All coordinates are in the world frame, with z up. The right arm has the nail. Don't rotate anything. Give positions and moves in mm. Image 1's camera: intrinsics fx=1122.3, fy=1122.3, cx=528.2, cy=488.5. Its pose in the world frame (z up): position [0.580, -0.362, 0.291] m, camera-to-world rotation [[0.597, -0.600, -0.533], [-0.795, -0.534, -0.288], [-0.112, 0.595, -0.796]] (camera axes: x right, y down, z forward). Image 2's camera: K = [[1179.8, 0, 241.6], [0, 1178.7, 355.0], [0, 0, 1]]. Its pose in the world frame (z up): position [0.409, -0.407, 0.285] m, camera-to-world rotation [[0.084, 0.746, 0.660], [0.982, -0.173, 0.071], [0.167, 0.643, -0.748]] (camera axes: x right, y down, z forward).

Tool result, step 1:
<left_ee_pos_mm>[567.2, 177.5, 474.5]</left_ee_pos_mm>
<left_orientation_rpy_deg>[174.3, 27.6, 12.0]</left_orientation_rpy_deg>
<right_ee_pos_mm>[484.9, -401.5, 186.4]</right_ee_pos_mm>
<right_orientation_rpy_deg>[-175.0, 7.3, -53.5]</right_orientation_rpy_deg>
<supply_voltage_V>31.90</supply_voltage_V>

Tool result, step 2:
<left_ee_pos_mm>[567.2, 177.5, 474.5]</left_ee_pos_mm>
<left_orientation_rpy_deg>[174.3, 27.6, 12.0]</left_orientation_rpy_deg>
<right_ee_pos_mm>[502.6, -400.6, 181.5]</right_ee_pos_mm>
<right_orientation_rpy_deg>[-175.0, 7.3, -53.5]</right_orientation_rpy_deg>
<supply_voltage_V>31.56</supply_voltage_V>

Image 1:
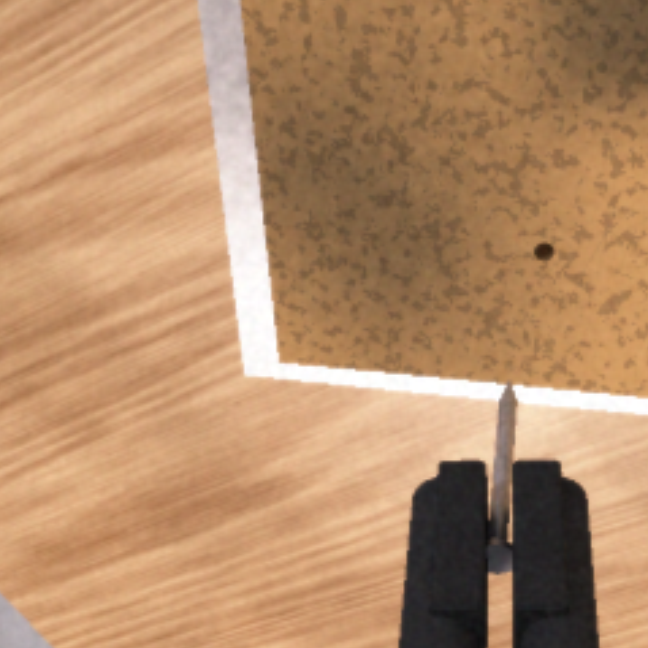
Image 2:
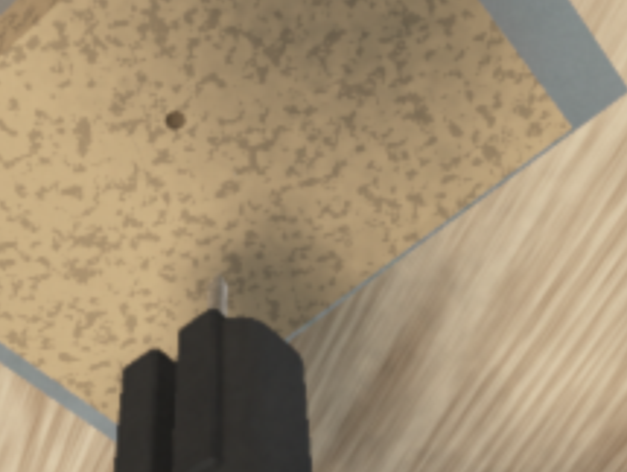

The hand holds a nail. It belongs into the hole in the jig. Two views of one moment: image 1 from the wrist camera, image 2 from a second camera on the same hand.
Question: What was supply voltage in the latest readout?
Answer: 31.56 V
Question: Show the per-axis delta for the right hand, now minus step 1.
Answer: [17.7, 0.9, -4.9]
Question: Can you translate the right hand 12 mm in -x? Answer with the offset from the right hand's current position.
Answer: [-12.0, 0.0, 0.0]
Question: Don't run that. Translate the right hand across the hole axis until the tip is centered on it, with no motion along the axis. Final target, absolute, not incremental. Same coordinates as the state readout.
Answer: [502.7, -401.1, 181.5]
